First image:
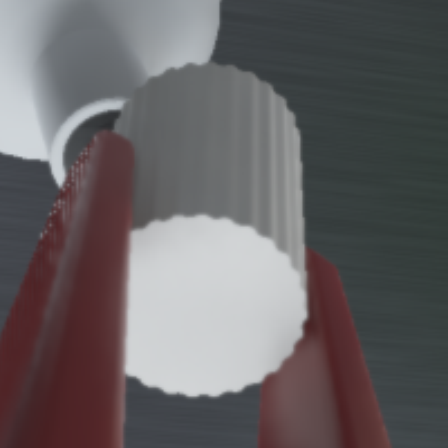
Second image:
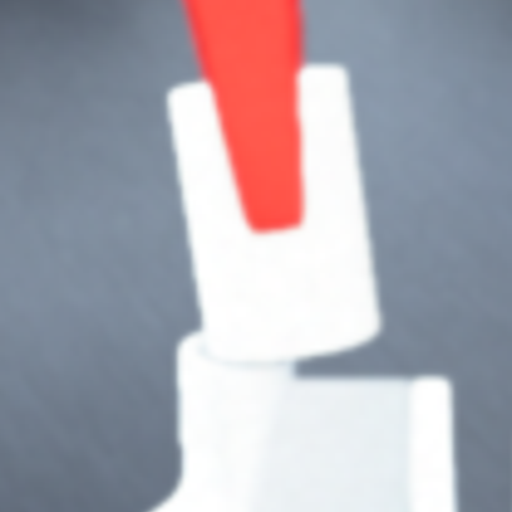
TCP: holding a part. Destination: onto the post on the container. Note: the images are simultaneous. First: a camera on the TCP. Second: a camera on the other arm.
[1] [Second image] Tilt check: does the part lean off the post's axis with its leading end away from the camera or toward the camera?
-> Toward
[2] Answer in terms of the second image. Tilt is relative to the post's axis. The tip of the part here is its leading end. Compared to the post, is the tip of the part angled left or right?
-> Right.
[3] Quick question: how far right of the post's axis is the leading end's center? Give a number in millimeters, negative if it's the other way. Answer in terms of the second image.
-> +6.5
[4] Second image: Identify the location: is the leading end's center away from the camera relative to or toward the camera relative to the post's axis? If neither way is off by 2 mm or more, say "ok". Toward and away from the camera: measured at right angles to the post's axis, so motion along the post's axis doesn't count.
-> Toward
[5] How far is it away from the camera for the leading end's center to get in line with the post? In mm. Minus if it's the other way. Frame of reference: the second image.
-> +6.1
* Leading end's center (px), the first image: (205, 146)
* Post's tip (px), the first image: (113, 155)
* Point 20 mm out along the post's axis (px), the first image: (152, 263)
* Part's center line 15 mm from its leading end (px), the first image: (201, 225)
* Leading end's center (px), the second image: (295, 339)
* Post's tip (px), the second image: (237, 349)
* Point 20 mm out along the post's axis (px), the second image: (232, 183)
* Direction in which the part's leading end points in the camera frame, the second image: [0.13, 0.95, 0.28]
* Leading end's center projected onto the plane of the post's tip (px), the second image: (295, 369)
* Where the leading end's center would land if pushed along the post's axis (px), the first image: (197, 127)
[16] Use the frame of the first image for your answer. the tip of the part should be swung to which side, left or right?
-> left
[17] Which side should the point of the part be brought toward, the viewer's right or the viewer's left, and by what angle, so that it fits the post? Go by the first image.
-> The viewer's left, 13°
